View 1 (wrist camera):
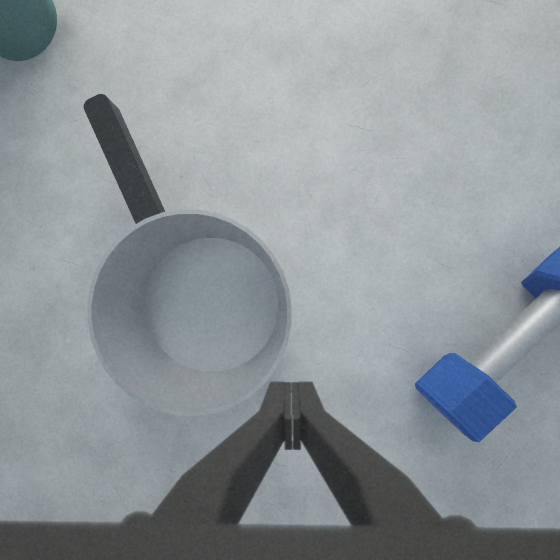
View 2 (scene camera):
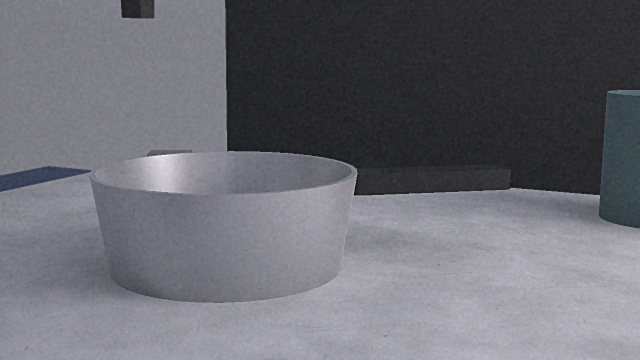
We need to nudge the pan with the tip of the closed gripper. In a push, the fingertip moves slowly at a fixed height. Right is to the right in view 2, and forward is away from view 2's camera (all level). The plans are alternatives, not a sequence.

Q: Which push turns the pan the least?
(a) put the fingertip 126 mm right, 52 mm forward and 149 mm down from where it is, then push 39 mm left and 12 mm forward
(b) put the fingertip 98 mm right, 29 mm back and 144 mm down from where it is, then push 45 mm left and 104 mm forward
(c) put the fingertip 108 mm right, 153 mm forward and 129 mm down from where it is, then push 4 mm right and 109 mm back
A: (a)

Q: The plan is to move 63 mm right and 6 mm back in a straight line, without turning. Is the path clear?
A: Yes

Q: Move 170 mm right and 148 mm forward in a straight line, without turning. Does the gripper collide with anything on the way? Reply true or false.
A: false
